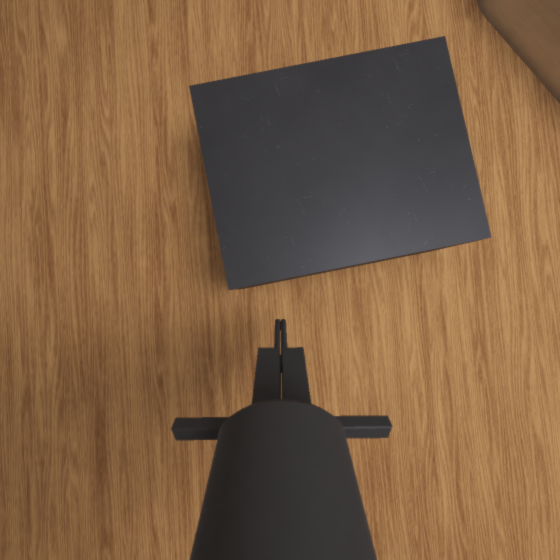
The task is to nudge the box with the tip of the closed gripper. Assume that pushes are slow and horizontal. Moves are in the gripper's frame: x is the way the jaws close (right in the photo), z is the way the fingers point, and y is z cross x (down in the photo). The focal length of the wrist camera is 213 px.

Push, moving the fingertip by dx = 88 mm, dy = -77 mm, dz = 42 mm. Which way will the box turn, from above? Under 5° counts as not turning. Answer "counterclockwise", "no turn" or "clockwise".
counterclockwise

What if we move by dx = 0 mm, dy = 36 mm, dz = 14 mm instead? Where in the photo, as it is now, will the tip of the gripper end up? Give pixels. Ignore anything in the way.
(280, 343)

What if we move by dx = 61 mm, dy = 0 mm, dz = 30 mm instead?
(343, 303)
